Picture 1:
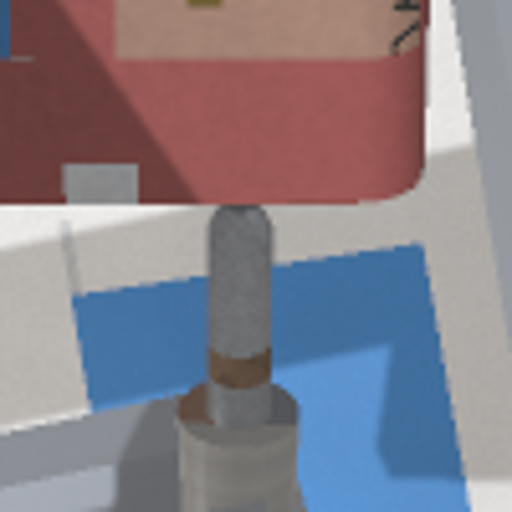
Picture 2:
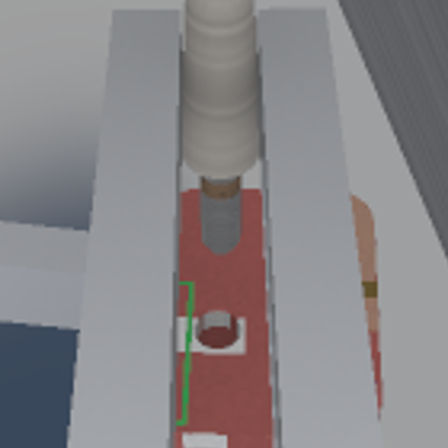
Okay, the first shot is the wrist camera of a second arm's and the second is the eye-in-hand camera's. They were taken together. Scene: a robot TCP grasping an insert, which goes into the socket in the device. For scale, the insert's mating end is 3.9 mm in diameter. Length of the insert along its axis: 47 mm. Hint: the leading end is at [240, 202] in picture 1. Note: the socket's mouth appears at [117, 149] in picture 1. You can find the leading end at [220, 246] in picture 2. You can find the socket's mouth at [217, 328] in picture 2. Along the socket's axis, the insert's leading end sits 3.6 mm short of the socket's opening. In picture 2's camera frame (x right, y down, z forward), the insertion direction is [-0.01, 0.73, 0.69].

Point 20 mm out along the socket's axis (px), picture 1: [119, 438]
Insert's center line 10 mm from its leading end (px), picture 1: [239, 347]
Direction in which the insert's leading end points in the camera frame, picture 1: [0.00, -0.95, -0.32]
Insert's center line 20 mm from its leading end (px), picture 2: [220, 108]
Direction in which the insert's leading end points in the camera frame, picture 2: [-0.01, 0.73, 0.69]
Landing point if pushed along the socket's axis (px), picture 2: [221, 268]
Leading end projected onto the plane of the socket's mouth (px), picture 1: [240, 148]
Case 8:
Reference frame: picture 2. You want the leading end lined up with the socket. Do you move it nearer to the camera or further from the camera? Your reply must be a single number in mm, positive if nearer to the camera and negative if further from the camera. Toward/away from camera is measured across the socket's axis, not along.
7.3
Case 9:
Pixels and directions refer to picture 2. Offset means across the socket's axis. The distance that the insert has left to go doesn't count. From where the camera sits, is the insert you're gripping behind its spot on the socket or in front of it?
Behind
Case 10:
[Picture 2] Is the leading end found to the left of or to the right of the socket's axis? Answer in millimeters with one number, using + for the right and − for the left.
0.4
